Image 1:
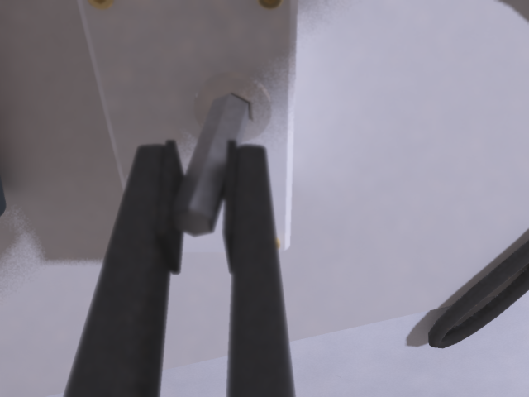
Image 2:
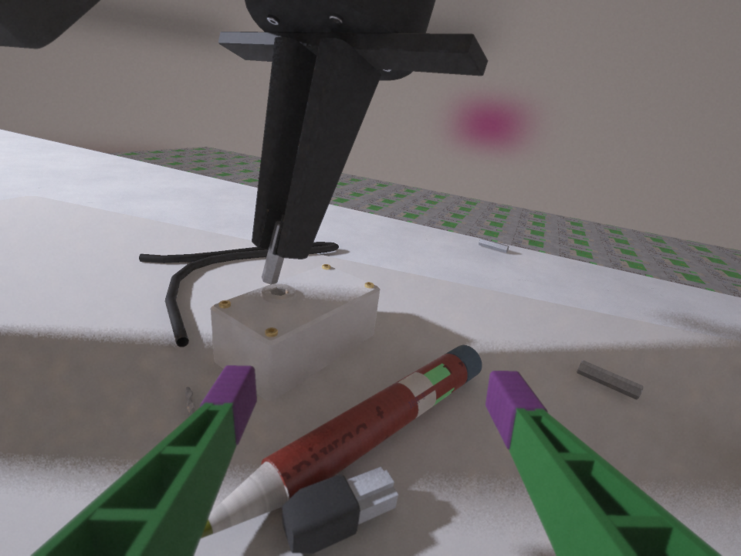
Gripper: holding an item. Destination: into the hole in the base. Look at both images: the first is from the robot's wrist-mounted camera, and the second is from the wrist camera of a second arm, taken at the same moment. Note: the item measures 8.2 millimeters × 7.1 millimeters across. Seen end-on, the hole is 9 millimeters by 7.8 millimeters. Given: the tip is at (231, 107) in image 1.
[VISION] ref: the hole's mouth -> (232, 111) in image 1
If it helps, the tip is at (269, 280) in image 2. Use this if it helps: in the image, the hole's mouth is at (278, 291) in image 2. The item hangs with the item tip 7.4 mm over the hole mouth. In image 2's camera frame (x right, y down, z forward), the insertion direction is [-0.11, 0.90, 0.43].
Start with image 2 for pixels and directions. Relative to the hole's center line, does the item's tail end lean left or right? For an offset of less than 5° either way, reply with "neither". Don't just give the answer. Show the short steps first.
Tip at (269, 280)
10 mm back along its center line: (273, 263)
If it were straight, that would be at (269, 262)
The difference has a component of 4.7 px right
At about 2.15 px/mm, that's 4.7 / 2.15 = 2.2 mm
Its tail end leans asin(2.2 / 10) = 13° that way, so its tip points left
So: right
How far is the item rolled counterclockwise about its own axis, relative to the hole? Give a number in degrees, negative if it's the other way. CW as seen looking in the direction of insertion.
0
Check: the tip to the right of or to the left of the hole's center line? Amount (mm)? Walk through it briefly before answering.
Tip at (269, 280), hole at (278, 291)
Gap along the axis ≈ 7.4 mm
Pushed straight in, it lands at (269, 294)
Its miss has a component of 9.8 px left
Scale that way ≈ 2.04 px/mm
Offset = 9.8 / 2.04 = 4.8 mm
So: left, 4.8 mm
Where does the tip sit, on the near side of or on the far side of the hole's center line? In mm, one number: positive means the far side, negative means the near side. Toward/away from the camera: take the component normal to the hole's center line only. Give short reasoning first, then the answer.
Image 2: tip at (269, 280), hole at (278, 291)
Image 1: tip at (231, 107), hole at (232, 111)
Let g be the gap along the axis, d the offset away from image 2's camera, and s the offset to the right in image 2
s ≈ -4.8 mm
In image 2 it looks 5.0 mm out along the axis: 0.89 g + 0.46 d + 0.01 s = 5.0
In image 1 it looks -0.3 mm across the axis (right is positive): 0.83 d - 0.56 s = -0.3
Solving: g = 7.5 mm, d = -3.6 mm
So: -3.6
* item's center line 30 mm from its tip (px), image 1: (192, 223)
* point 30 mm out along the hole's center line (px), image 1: (224, 204)
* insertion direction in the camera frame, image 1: [0.00, -0.67, 0.74]
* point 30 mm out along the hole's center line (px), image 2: (279, 234)
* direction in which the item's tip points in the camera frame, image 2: [-0.33, 0.85, 0.41]
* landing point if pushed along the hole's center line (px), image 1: (233, 88)
